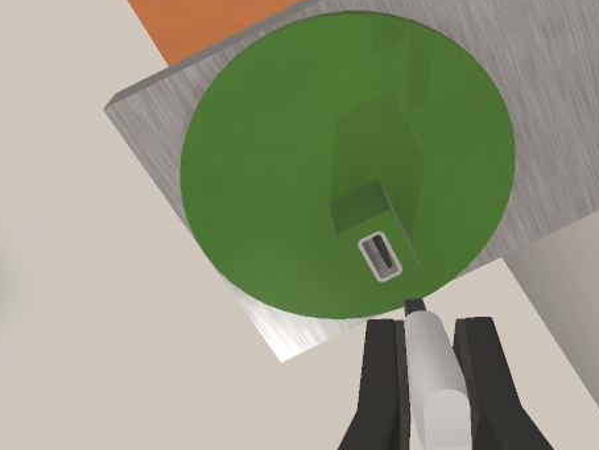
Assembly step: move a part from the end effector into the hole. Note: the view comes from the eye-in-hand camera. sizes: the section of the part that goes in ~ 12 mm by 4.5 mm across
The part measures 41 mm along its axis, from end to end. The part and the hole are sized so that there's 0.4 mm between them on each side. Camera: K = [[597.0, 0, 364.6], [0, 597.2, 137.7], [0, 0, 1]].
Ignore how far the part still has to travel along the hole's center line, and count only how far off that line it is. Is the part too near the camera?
No
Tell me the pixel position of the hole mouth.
[380, 257]
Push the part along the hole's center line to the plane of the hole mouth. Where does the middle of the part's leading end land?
[402, 285]
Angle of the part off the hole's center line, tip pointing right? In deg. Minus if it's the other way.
1.0
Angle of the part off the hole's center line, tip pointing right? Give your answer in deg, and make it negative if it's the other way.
1.0
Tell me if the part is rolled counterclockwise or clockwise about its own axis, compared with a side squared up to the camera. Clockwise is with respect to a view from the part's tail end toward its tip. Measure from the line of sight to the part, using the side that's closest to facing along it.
clockwise
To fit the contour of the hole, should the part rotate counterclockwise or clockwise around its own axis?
counterclockwise
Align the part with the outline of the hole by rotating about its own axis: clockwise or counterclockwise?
counterclockwise
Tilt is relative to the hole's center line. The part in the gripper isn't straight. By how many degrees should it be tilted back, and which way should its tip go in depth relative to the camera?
13.5°, tip toward the camera
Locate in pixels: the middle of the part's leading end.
[414, 321]
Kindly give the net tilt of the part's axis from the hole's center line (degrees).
13.6°
